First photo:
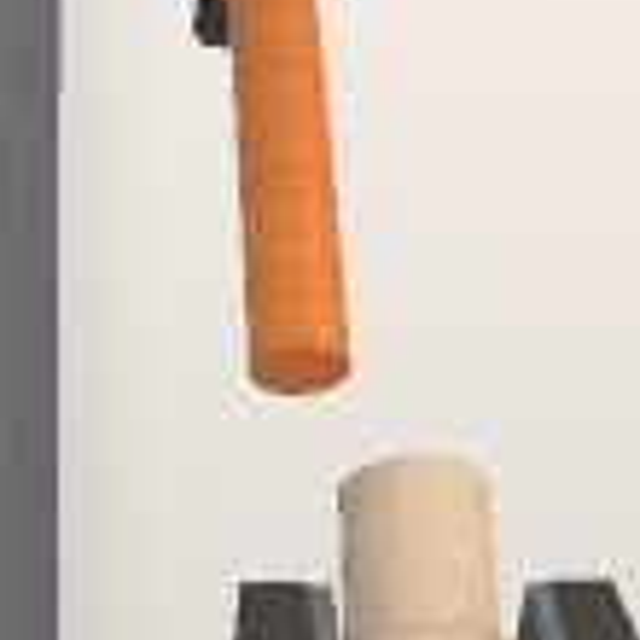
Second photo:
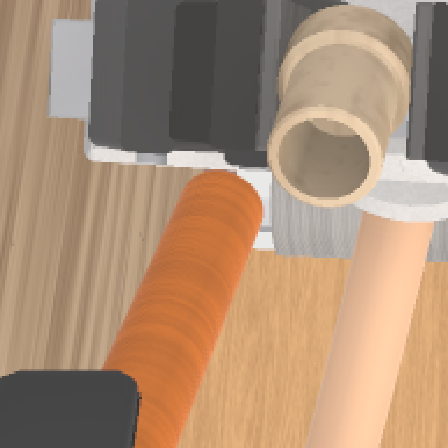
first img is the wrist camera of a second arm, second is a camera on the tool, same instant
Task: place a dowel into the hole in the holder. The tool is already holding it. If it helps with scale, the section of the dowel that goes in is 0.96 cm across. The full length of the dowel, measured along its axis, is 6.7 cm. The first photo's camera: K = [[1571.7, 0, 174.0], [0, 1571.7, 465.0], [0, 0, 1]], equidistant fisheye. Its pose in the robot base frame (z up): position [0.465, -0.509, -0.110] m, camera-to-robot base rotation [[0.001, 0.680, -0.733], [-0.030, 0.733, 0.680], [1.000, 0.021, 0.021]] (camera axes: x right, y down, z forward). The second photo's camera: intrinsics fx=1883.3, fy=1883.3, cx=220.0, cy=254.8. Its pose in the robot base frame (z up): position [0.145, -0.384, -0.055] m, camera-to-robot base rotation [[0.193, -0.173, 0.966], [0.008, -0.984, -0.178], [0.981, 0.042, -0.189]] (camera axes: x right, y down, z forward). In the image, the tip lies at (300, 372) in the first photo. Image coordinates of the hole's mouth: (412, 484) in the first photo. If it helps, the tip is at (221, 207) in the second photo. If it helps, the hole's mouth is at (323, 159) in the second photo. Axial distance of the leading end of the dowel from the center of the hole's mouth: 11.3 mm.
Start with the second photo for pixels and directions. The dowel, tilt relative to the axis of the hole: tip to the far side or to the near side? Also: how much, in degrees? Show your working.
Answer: Tip at (221, 207)
30 mm back along its center line: (156, 363)
If it were straight, that would be at (164, 366)
The difference has a component of 0.0 px to the far side
At about 7.77 px/mm, that's 0.0 / 7.77 = 0.0 mm
Its tail end leans asin(0.0 / 30) = 0° that way
Answer: 0°
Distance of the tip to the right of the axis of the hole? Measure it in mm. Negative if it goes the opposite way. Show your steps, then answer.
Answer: Tip at (221, 207), hole at (323, 159)
Gap along the axis ≈ 11.3 mm
Pushed straight in, it lands at (240, 156)
Its miss has a component of 80.2 px left
Scale that way ≈ 8.53 px/mm
Offset = 80.2 / 8.53 = 9.4 mm
Answer: -9.4
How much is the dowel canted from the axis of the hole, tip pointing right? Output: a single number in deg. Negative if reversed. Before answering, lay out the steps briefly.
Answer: Tip at (221, 207)
30 mm back along its center line: (156, 363)
If it were straight, that would be at (164, 366)
The difference has a component of 7.9 px left
At about 10.01 px/mm, that's 7.9 / 10.01 = 0.8 mm
Its tail end leans asin(0.8 / 30) = 2° that way, so its tip points right
Answer: 2
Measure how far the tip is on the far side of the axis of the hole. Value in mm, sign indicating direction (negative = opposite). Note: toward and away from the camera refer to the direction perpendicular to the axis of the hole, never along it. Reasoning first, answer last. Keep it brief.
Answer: The second photo: tip at (221, 207), hole at (323, 159)
The first photo: tip at (300, 372), hole at (412, 484)
Let g be the gap along the axis, d the offset away from the second photo's camera, and s the offset to the right in the second photo
s ≈ -9.4 mm
In the second photo it looks 8.4 mm out along the axis: 0.53 g + 0.85 d + 0.03 s = 8.4
In the first photo it looks 11.2 mm out along the axis: 0.92 g + 0.38 d + 0.05 s = 11.2
Solving: g = 11.4 mm, d = 3.1 mm
Answer: 3.1
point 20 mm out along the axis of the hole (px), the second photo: (296, 253)
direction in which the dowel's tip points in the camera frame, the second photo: [0.22, -0.54, 0.81]
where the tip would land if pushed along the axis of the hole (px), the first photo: (304, 483)
